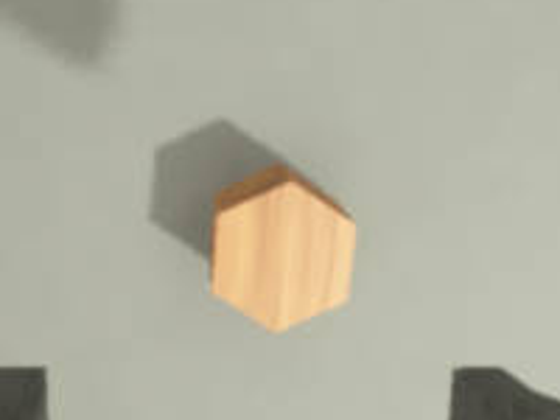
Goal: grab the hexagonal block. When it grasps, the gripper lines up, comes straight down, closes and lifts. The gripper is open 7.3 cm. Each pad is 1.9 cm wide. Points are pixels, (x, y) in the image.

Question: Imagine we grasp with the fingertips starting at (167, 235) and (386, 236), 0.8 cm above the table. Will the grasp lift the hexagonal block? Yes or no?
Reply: Yes
